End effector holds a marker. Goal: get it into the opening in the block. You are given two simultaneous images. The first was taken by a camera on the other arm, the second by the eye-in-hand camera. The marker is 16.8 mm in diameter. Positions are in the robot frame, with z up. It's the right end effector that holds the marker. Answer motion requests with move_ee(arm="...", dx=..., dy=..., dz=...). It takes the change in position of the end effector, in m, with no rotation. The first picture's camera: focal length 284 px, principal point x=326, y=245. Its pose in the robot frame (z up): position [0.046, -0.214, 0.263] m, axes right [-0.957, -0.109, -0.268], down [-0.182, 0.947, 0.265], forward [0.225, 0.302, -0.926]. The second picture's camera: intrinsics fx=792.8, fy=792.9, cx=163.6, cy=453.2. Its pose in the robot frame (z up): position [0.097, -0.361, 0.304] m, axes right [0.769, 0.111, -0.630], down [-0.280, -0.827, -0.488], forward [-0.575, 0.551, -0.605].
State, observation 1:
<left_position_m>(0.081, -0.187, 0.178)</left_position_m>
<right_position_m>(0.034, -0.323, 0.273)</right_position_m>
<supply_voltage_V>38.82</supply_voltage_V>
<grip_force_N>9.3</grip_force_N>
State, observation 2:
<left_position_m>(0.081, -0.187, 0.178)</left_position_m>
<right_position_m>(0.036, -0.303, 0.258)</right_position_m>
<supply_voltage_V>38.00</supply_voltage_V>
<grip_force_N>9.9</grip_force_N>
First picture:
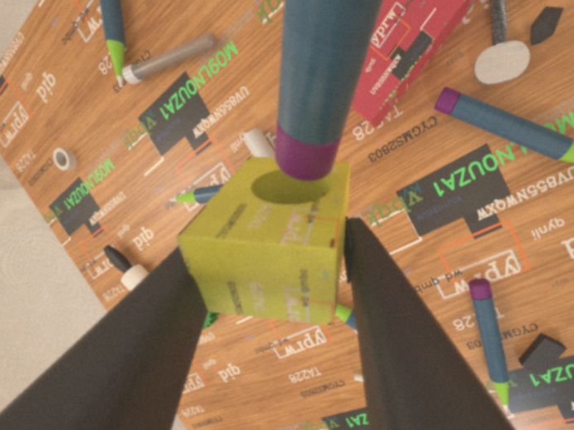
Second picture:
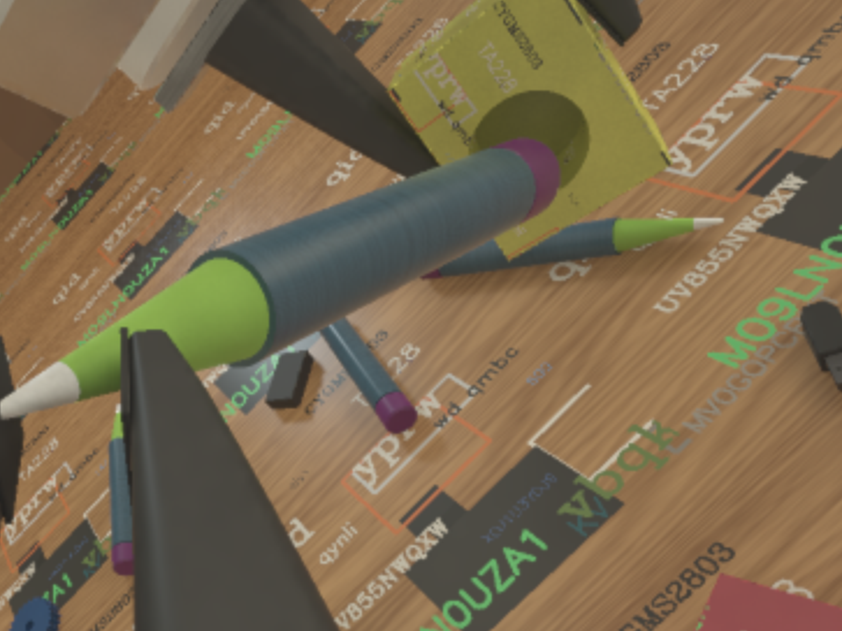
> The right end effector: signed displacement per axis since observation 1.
(0.002, 0.020, -0.015)

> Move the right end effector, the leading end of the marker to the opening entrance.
move_ee(arm="right", dx=0.003, dy=0.007, dz=0.001)
